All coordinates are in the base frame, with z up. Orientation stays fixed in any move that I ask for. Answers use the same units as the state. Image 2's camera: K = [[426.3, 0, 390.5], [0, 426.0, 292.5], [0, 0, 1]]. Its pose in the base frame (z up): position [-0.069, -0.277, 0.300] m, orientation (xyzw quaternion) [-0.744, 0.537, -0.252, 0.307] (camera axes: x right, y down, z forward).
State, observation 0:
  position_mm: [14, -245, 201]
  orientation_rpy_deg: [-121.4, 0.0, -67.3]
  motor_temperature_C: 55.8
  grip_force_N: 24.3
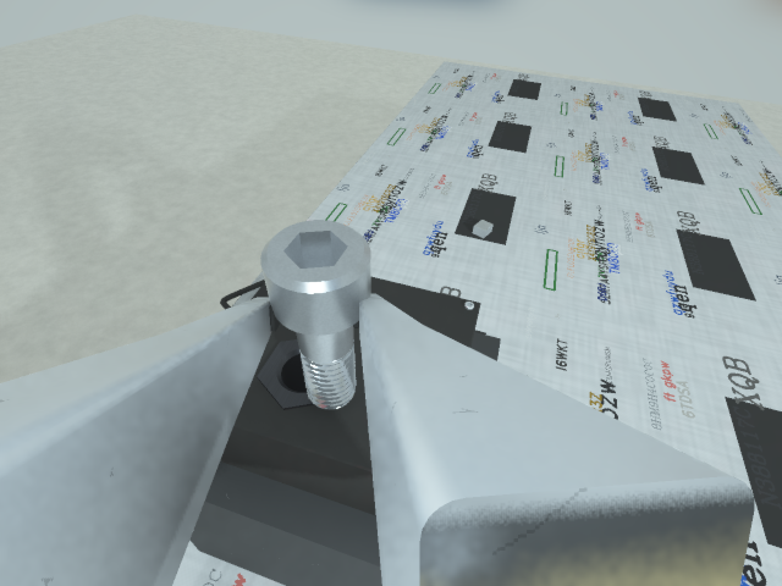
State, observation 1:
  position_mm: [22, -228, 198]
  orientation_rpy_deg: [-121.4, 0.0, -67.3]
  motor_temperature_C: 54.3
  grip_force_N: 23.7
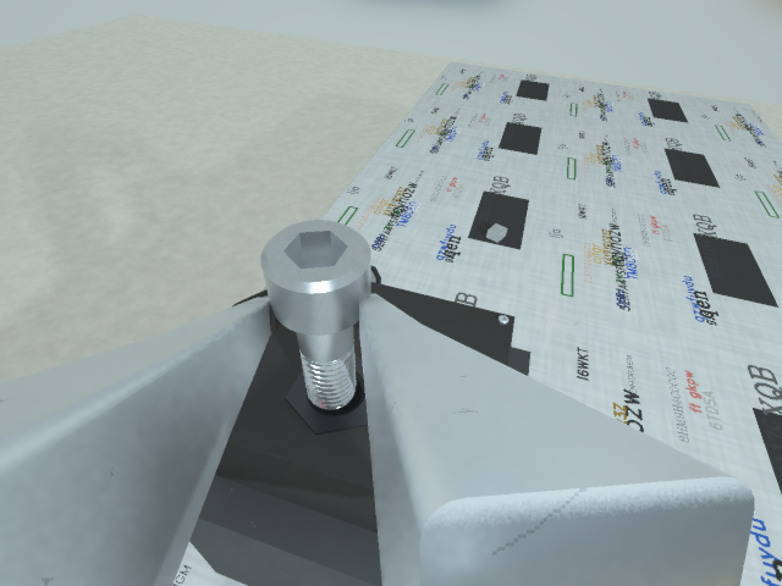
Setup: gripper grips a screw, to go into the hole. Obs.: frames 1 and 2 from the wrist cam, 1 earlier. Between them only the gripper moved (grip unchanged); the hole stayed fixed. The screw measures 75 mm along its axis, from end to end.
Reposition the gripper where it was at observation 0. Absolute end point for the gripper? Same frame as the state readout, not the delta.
[14, -245, 201]
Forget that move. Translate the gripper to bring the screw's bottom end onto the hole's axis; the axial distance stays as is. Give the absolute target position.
[23, -230, 198]
